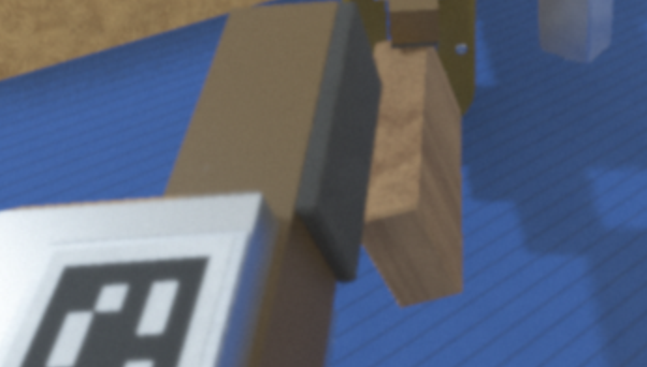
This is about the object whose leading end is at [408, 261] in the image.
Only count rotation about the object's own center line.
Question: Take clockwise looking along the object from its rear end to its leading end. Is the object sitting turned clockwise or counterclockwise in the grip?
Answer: Clockwise
